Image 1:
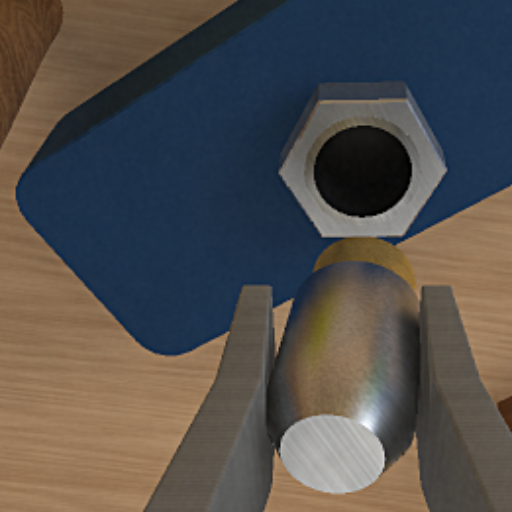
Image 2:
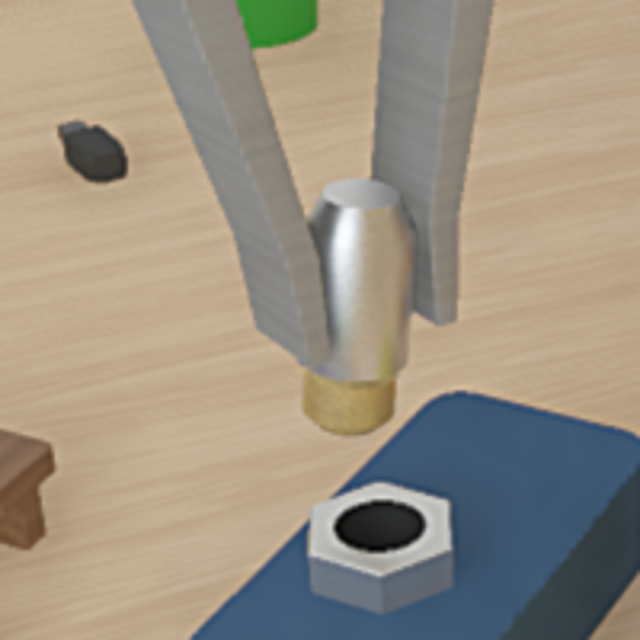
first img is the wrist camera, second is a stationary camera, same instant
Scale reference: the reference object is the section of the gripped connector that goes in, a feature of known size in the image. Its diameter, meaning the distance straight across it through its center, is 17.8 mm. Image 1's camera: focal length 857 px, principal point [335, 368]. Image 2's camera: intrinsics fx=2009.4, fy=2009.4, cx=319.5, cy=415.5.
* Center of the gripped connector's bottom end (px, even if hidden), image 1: [365, 274]
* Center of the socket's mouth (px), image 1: [362, 172]
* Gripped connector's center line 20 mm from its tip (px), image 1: [353, 340]
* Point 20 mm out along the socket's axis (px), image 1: [365, 224]
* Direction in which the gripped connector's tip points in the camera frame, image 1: [0.12, -0.60, 0.79]
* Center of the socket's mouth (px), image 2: [379, 526]
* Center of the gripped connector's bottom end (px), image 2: [347, 420]
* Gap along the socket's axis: 0.018 m
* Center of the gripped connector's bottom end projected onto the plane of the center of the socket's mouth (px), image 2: [352, 500]
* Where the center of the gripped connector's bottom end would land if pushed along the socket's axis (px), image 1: [362, 224]
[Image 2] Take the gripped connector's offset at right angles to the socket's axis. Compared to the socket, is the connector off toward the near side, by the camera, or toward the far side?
Toward the far side, 9 mm.
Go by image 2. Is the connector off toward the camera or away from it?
away
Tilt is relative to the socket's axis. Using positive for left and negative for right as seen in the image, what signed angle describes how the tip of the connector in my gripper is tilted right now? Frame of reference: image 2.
6°
